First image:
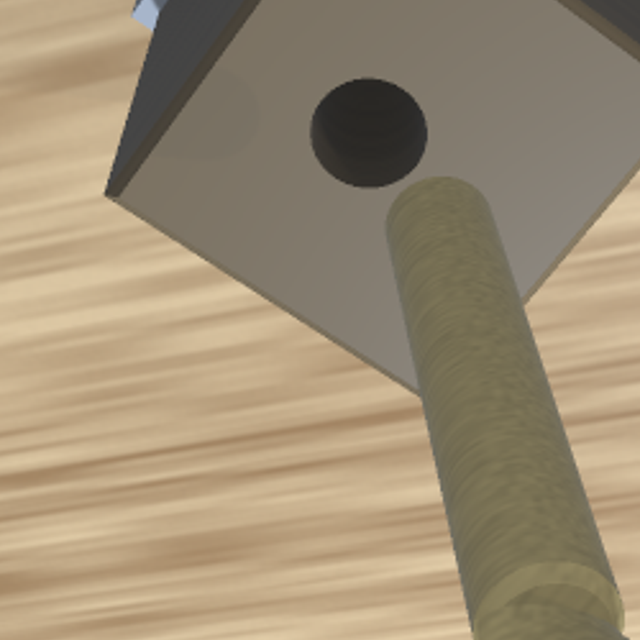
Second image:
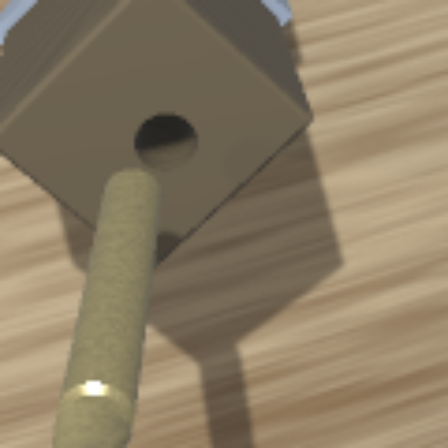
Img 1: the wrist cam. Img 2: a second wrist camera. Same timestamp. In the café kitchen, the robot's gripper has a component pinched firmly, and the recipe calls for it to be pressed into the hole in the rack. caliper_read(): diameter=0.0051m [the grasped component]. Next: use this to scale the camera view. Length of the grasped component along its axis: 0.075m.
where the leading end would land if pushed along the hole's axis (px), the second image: (131, 139)
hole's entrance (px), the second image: (166, 142)
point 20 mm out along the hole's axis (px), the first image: (364, 305)
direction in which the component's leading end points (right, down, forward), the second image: [0.13, -0.37, 0.92]
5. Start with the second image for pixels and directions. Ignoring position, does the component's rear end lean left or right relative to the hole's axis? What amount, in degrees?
5° left
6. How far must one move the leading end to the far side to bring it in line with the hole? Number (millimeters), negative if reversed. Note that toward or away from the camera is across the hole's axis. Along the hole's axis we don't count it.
0.6
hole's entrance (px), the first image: (368, 134)
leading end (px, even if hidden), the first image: (438, 222)
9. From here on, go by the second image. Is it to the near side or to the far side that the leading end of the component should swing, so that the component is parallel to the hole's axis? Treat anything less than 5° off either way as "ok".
ok
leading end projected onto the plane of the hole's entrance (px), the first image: (433, 133)
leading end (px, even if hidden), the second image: (133, 193)
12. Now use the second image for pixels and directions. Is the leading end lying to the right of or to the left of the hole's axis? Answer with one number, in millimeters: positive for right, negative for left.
-3.3
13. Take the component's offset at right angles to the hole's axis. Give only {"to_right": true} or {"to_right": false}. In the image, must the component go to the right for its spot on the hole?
{"to_right": true}
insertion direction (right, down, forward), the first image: [-0.05, -0.50, 0.87]
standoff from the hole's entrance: 11.3 mm
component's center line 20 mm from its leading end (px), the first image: (495, 431)
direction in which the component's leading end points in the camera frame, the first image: [-0.14, -0.49, 0.86]
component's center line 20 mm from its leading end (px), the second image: (113, 311)
